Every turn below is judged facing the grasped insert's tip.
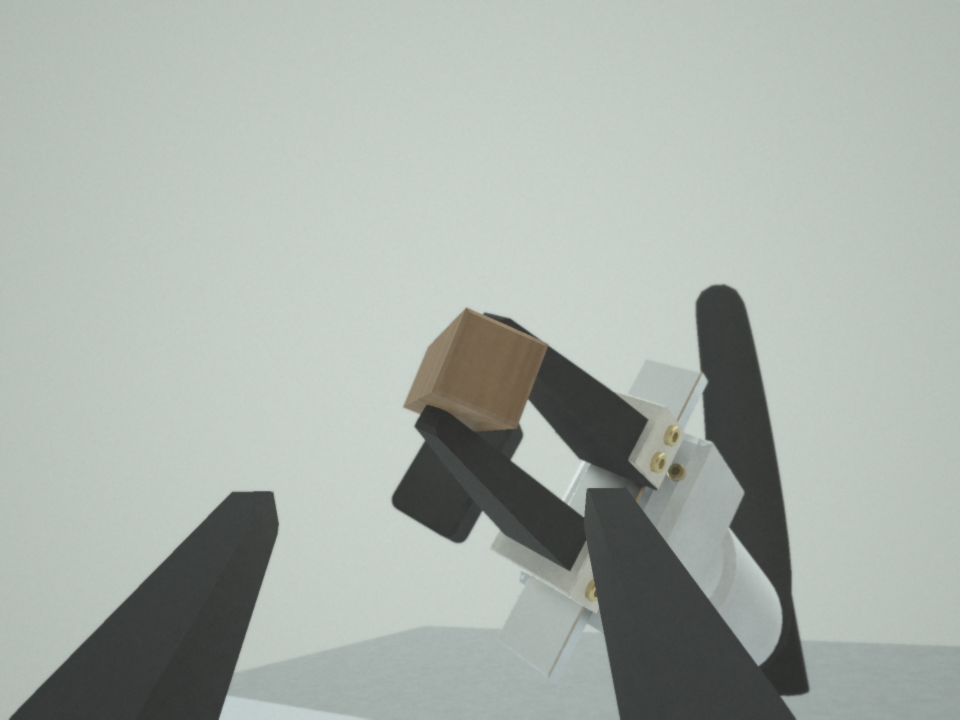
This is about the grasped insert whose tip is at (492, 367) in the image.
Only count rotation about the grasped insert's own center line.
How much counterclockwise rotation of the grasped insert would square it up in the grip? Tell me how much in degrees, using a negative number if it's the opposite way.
-10
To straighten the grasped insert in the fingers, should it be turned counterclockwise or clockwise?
Clockwise
